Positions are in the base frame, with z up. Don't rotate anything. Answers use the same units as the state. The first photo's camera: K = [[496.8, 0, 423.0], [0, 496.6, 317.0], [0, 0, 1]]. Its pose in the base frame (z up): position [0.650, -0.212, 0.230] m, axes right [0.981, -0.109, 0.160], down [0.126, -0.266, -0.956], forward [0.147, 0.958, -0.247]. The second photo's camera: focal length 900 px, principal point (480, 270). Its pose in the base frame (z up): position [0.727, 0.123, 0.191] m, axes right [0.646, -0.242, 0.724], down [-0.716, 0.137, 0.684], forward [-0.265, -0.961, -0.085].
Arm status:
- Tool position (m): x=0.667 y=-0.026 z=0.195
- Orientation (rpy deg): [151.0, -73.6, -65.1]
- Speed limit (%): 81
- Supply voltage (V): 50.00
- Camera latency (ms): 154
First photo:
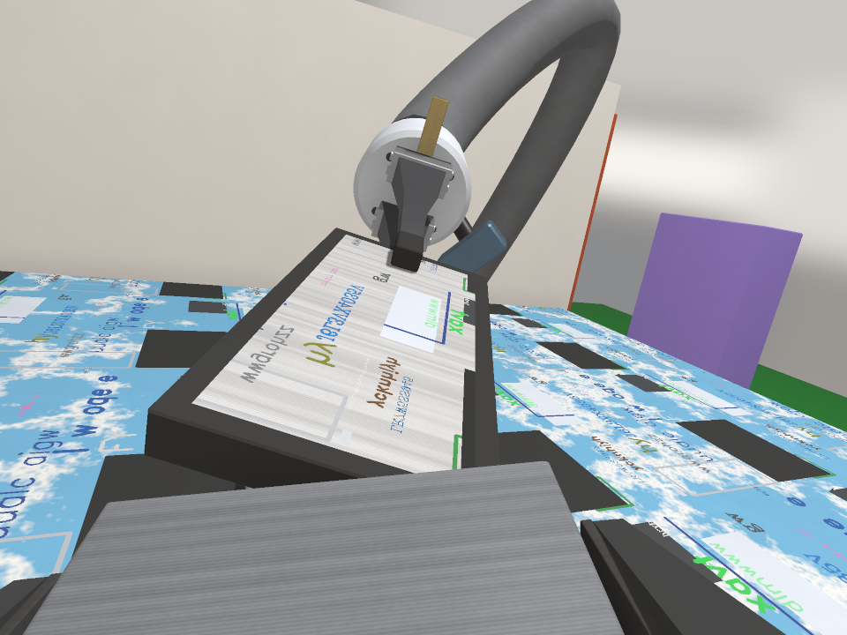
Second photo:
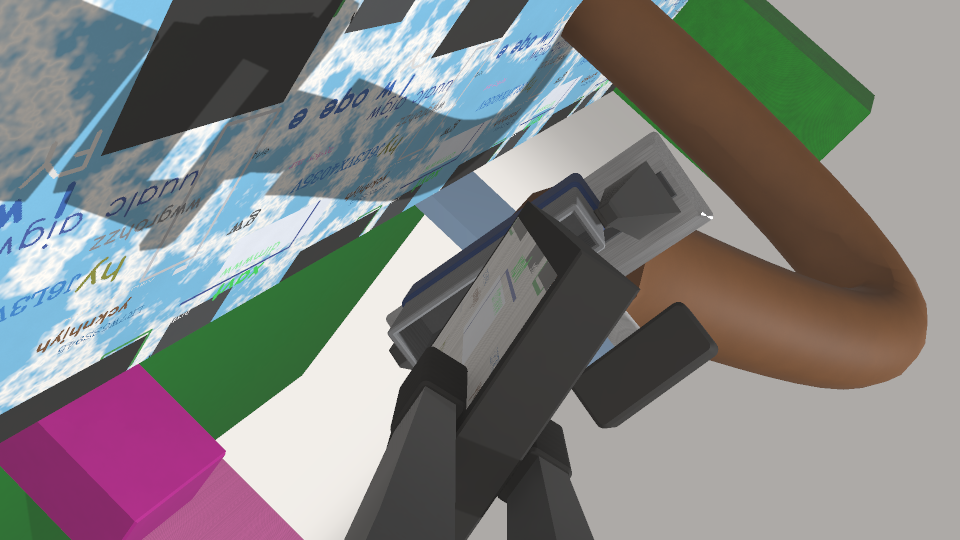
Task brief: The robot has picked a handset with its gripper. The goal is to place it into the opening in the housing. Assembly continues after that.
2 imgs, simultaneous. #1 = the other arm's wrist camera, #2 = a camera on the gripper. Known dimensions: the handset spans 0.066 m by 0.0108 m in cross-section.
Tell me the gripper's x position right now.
0.667
